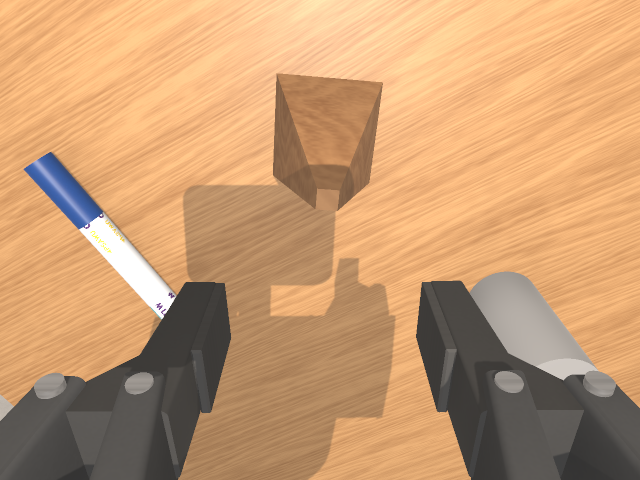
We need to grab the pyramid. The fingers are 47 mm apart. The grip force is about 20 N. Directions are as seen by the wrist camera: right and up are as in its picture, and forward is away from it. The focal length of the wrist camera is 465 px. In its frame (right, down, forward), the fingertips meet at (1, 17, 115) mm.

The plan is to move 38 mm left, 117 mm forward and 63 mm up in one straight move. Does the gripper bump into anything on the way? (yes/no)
yes
